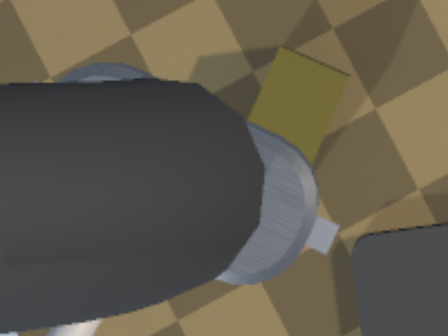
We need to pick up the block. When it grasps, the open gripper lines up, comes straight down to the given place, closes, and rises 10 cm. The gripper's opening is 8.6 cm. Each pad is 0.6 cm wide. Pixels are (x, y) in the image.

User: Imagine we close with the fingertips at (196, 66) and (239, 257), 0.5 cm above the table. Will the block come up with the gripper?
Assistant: No.
